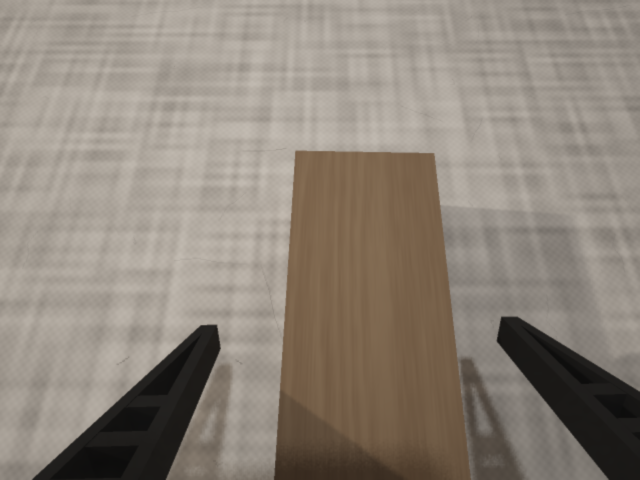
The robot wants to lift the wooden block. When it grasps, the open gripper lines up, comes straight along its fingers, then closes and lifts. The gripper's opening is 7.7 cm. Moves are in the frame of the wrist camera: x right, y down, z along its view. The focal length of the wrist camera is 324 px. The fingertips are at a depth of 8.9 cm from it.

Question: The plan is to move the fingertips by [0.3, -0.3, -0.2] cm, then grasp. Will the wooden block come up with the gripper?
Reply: Yes

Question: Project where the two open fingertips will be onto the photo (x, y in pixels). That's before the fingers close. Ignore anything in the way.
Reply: [228, 329] and [514, 321]

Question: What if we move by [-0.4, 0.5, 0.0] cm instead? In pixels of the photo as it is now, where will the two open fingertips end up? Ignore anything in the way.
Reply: [204, 354] and [484, 347]
